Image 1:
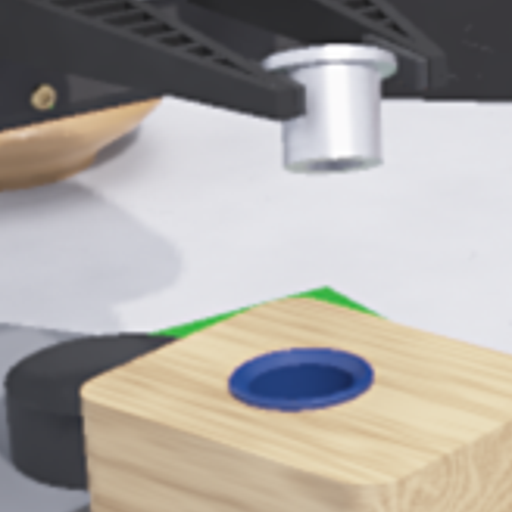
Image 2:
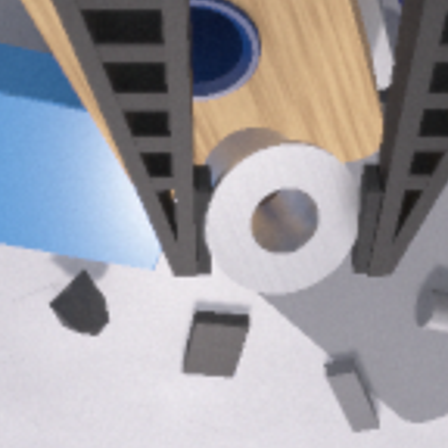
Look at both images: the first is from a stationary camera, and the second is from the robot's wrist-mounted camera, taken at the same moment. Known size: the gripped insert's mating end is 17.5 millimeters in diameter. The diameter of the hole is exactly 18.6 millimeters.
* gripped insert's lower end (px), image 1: (333, 165)
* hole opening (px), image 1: (300, 374)
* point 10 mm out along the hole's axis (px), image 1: (297, 320)
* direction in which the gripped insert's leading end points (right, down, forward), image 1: [0.07, 0.97, -0.23]
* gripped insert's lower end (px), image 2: (252, 178)
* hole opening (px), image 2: (194, 52)
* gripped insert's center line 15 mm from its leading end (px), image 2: (278, 212)
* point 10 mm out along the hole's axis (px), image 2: (193, 87)
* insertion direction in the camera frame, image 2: [-0.02, -0.75, 0.66]
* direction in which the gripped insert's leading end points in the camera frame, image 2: [-0.25, -0.37, 0.90]
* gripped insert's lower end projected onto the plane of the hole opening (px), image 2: (248, 41)
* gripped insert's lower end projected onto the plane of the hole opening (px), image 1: (344, 355)
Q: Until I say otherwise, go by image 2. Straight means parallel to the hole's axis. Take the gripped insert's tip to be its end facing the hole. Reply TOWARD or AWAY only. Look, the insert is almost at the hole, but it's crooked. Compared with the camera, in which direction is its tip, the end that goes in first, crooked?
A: AWAY
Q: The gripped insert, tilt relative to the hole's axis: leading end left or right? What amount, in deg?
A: left, 13 degrees
